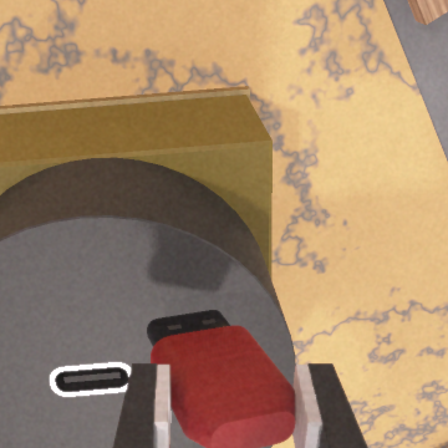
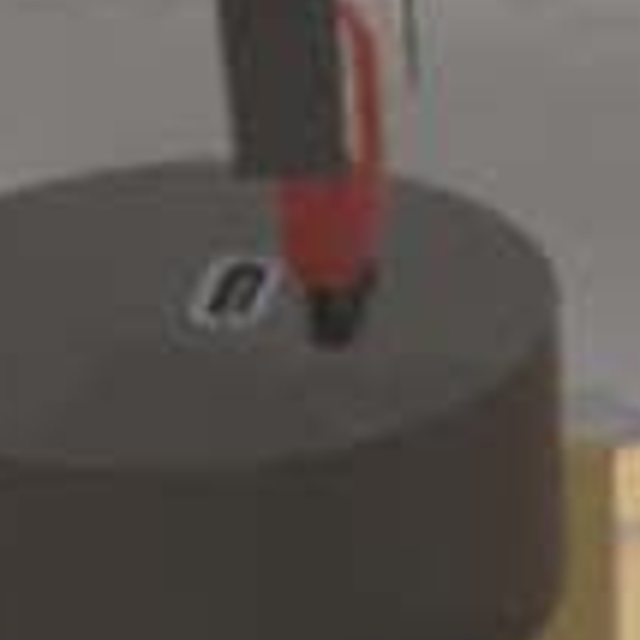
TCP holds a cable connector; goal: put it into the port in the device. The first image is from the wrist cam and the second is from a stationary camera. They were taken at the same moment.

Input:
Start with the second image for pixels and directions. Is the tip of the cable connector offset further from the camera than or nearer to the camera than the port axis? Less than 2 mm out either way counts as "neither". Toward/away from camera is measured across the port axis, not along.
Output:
nearer
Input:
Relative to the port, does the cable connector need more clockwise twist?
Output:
No.
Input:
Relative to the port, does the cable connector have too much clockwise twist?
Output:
Yes.
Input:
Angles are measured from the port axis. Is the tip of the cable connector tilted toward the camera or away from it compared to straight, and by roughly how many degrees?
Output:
Away from the camera, 14°
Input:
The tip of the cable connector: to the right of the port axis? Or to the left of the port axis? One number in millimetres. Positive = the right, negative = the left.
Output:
13
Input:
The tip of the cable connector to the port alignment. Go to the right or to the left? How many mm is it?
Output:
left, 13 mm
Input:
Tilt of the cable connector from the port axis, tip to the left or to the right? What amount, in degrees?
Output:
right, 2°
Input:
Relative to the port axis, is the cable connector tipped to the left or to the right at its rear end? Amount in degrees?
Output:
left, 2°
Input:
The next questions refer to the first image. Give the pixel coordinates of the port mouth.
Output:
[91, 379]
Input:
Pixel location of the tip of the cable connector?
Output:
[184, 325]
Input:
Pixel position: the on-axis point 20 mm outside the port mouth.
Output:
[85, 437]
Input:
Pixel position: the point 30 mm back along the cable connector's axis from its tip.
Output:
[238, 408]
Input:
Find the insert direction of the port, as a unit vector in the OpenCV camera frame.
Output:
[-0.06, -0.52, 0.85]
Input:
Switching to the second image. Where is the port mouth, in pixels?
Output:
[237, 290]
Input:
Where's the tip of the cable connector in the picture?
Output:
[344, 305]
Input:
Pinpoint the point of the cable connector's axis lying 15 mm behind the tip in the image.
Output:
[334, 200]
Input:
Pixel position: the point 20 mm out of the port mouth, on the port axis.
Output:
[225, 132]
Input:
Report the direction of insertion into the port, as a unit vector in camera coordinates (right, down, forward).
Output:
[0.02, 0.79, 0.61]
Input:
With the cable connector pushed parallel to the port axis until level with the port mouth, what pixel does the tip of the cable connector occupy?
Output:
[348, 374]
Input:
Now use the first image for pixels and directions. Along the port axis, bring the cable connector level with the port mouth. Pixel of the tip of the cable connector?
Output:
[182, 303]
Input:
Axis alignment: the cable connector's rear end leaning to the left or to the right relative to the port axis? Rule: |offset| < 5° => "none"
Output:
right
